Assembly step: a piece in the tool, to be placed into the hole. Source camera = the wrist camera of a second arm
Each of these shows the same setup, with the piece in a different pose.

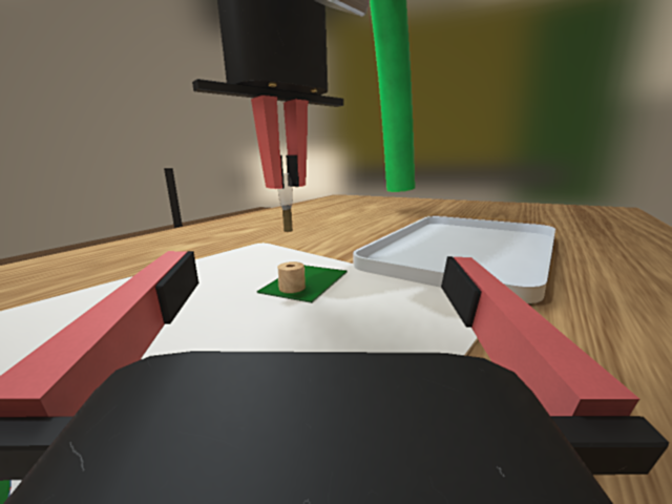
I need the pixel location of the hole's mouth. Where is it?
(290, 265)
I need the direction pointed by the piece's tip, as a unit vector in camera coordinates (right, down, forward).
[0.03, 0.96, 0.29]
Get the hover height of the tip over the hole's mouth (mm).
29.9

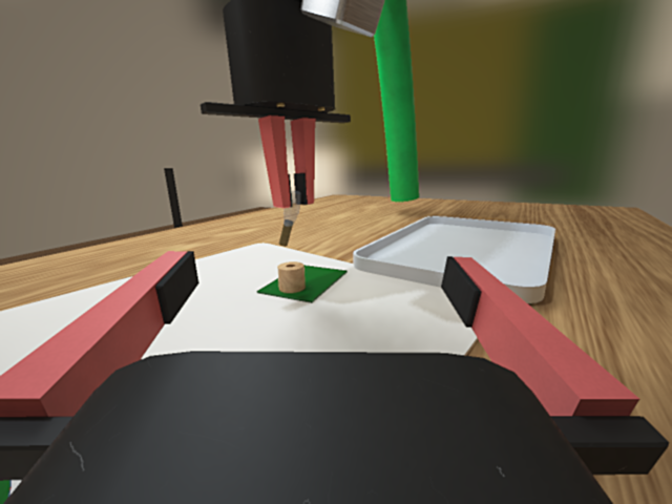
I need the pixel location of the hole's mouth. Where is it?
(290, 265)
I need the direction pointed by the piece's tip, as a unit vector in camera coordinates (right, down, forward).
[-0.29, 0.86, 0.43]
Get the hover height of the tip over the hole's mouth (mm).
19.2

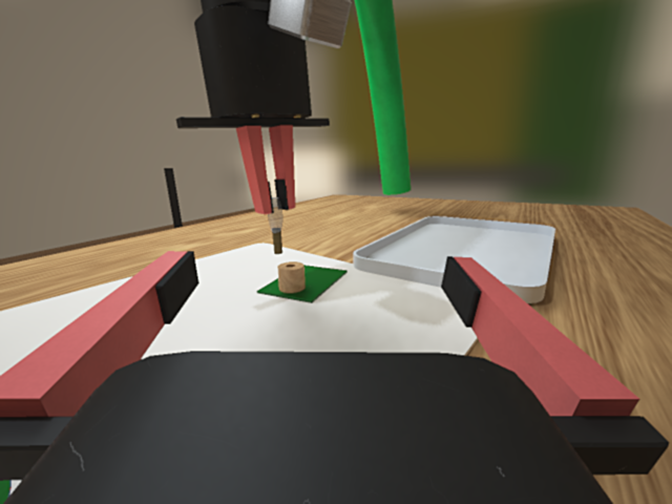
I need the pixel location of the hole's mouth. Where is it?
(290, 265)
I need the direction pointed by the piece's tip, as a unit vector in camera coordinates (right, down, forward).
[0.03, 0.96, 0.29]
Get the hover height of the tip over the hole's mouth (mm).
11.6

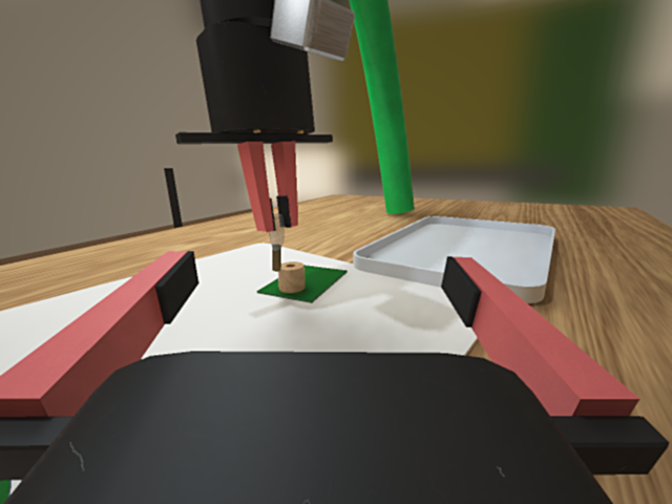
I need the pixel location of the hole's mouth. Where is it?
(290, 265)
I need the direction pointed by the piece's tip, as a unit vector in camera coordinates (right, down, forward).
[-0.08, 0.92, 0.37]
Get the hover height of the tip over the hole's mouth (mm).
0.7

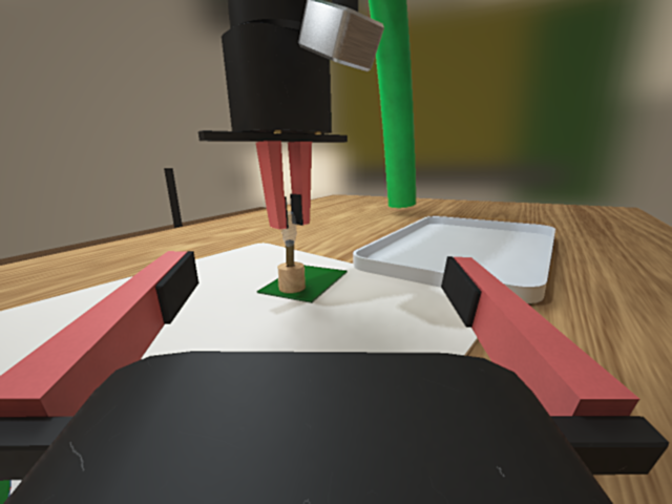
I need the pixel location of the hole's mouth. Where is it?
(290, 265)
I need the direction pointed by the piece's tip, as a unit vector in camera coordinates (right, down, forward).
[-0.05, 0.88, 0.48]
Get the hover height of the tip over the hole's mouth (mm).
1.6

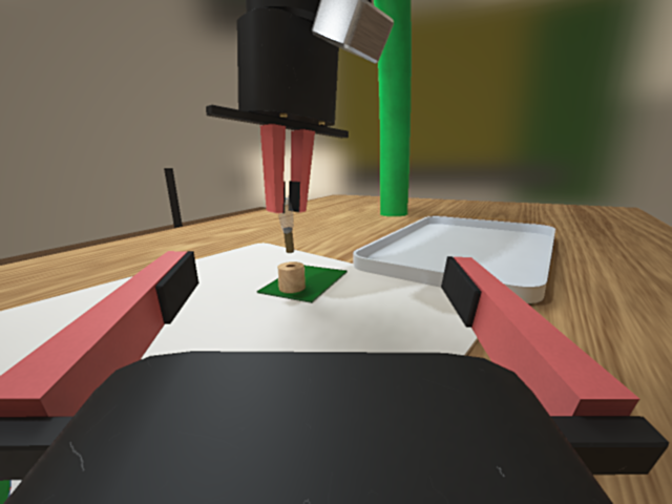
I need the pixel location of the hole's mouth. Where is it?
(290, 265)
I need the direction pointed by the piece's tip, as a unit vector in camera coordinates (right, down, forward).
[0.04, 0.91, 0.41]
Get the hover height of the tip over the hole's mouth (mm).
11.0

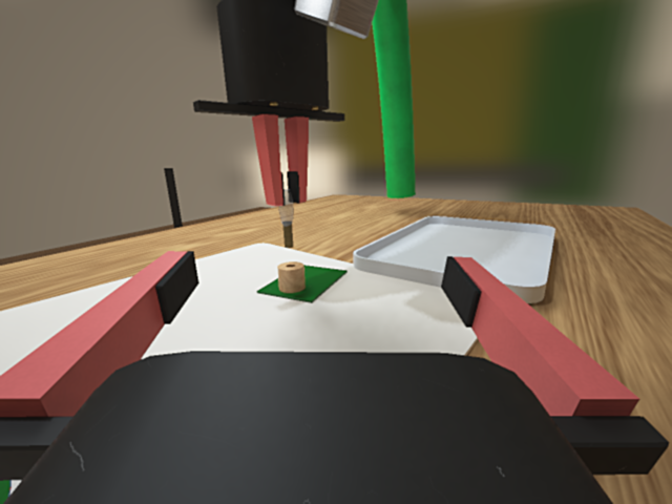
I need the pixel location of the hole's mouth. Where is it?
(290, 265)
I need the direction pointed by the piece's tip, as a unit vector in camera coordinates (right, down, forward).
[0.03, 0.96, 0.29]
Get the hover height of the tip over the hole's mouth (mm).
17.7

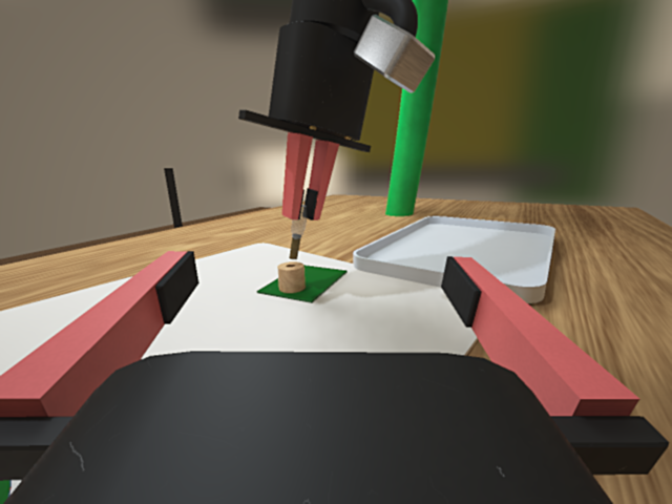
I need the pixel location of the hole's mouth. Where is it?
(290, 265)
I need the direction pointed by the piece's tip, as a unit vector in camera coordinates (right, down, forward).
[-0.19, 0.95, 0.26]
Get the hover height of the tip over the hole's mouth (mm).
5.4
